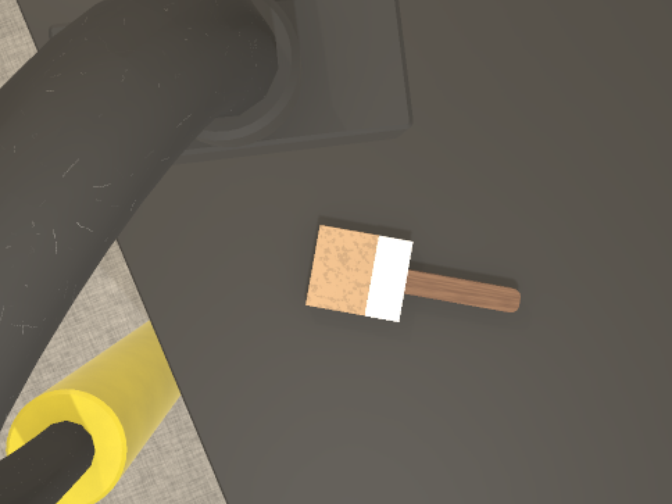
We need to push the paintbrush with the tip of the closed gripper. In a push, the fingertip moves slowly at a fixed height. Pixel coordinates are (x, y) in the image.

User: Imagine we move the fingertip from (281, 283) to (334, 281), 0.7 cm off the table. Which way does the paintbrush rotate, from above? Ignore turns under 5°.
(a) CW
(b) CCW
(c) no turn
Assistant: c
